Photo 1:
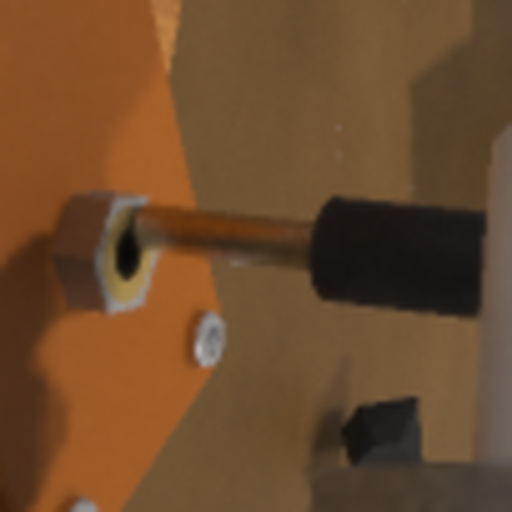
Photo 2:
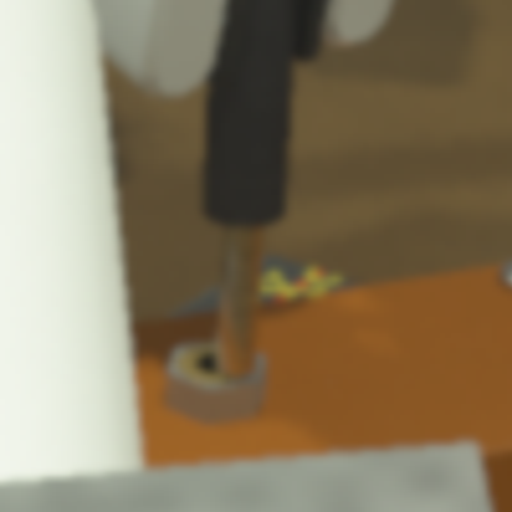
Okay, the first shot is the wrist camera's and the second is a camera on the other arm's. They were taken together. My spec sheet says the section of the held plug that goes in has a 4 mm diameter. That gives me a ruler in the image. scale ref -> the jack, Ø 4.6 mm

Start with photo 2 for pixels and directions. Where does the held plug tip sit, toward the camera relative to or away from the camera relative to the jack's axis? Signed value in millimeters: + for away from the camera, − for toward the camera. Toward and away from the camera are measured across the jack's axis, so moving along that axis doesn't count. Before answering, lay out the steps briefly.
Photo 2: tip at (236, 372), jack at (216, 364)
Photo 1: tip at (140, 226), jack at (128, 254)
Let g be the gap along the axis, d the offset away from photo 2's camera, and s the offset to the right in photo 2
s ≈ 2.0 mm
In photo 2 it looks -0.7 mm out along the axis: 0.88 g + 0.48 d = -0.7
In photo 1 it looks 0.7 mm out along the axis: 0.86 g - 0.48 d - 0.15 s = 0.7
Solving: g = 0.2 mm, d = -1.8 mm
So: -1.8
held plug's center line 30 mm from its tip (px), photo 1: (472, 264)
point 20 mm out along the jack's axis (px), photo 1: (345, 282)
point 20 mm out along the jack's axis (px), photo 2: (222, 186)
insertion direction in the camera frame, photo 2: [0.02, 0.82, 0.57]
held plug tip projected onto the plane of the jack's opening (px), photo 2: (235, 373)
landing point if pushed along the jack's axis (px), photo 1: (138, 226)
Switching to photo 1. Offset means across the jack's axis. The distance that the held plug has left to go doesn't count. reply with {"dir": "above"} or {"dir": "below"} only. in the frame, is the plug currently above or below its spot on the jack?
{"dir": "above"}
